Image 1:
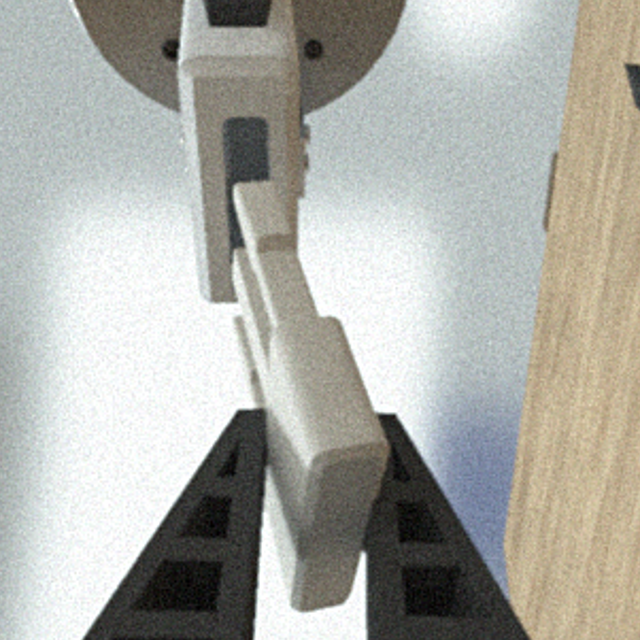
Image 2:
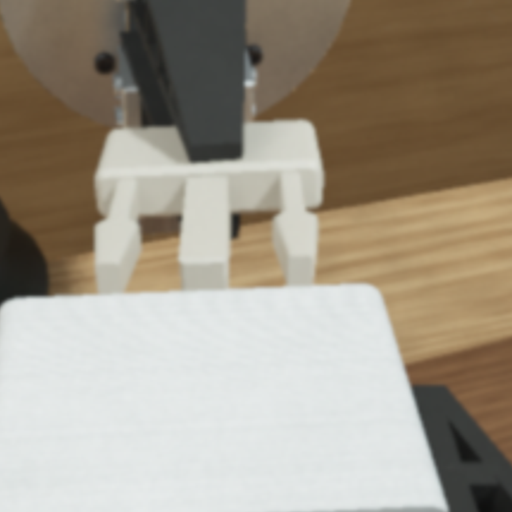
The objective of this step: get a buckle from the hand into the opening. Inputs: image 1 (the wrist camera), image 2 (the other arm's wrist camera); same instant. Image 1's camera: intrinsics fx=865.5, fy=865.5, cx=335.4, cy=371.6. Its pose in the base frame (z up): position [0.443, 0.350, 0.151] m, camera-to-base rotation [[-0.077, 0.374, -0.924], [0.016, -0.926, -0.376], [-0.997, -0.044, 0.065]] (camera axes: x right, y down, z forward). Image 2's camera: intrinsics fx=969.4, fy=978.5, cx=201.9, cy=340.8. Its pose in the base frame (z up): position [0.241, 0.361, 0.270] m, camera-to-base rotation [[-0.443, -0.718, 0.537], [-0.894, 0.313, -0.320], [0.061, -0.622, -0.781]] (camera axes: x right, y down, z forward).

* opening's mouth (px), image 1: (249, 214)
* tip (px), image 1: (250, 261)
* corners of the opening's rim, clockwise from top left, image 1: (220, 117), (269, 117), (273, 295), (232, 296)
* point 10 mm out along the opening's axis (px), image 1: (250, 252)
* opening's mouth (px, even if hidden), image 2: (210, 338)
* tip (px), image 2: (204, 277)
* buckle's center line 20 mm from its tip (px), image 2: (207, 215)
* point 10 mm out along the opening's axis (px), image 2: (205, 287)
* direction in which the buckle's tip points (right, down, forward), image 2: [-0.03, 0.53, -0.85]
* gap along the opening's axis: 12.1 mm
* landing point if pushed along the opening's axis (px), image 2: (210, 338)
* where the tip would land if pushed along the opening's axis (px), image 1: (249, 214)
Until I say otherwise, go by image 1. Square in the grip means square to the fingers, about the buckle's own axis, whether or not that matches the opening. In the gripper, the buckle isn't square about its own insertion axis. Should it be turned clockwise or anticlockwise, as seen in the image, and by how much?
anticlockwise, 4°
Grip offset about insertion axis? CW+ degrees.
+4°
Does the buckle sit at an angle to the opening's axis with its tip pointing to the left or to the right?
left
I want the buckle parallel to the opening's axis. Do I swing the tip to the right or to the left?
right
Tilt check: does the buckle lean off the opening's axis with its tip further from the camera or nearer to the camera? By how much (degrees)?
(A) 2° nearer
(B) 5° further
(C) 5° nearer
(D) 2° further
C
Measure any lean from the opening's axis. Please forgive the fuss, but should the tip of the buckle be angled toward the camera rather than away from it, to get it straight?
No
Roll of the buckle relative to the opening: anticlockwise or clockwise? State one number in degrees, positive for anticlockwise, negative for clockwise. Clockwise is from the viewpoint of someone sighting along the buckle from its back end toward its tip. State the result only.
-3
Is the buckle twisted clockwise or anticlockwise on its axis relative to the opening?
clockwise
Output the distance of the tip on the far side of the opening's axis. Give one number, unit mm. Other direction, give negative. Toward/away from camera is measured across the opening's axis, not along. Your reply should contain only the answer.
0.0
